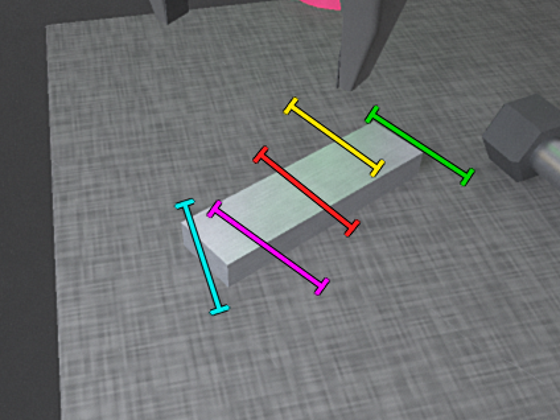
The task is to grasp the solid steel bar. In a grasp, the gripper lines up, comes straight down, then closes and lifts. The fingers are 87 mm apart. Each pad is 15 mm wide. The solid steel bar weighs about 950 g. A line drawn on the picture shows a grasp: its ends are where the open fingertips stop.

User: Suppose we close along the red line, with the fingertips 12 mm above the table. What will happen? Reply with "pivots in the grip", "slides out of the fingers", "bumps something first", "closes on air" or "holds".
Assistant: holds
